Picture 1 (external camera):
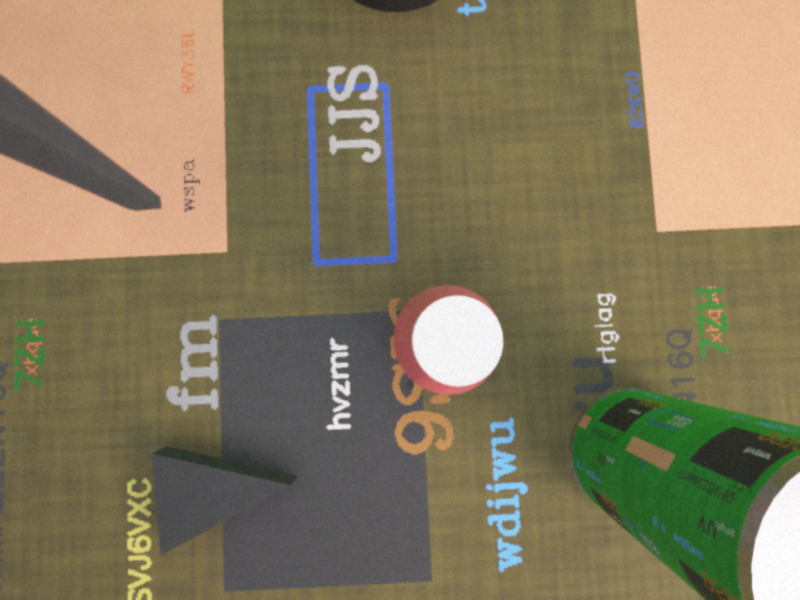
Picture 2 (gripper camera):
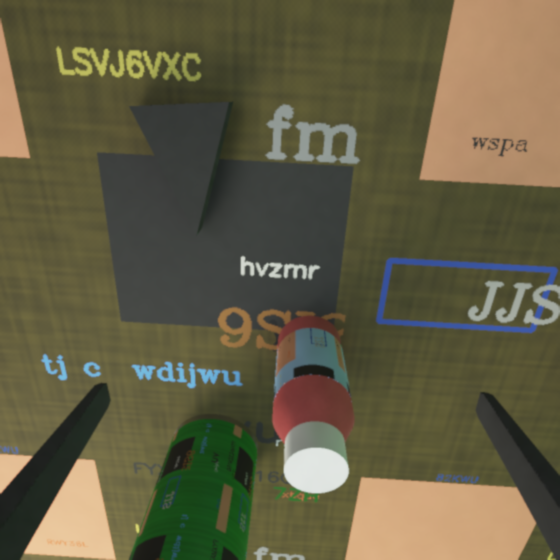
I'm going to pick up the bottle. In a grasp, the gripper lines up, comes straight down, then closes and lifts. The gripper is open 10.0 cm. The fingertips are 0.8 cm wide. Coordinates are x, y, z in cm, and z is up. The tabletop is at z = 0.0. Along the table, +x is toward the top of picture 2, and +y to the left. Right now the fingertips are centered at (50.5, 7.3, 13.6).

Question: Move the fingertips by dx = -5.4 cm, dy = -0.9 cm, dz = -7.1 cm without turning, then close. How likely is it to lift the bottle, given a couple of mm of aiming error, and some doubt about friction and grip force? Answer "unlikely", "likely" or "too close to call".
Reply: unlikely

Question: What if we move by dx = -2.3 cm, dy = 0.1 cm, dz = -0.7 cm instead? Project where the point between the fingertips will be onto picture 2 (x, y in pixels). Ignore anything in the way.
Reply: (286, 437)

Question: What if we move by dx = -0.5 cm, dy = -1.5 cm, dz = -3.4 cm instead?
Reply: (334, 342)

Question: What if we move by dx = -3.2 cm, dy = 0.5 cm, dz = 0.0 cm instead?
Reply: (271, 478)

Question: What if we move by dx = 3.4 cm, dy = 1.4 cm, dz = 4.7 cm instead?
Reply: (176, 436)

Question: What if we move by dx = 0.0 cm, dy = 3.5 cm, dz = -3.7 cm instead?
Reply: (193, 322)

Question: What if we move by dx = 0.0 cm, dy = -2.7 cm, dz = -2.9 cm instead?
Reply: (371, 339)

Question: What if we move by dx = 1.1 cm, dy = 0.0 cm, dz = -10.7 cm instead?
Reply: (293, 233)
